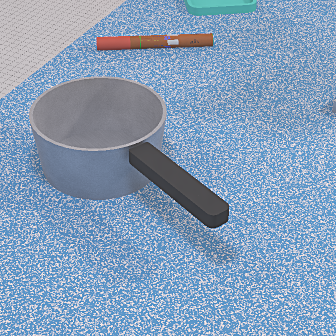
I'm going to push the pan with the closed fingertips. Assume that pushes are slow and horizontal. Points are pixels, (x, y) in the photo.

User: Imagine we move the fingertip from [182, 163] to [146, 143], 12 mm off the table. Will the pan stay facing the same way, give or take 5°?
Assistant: No.
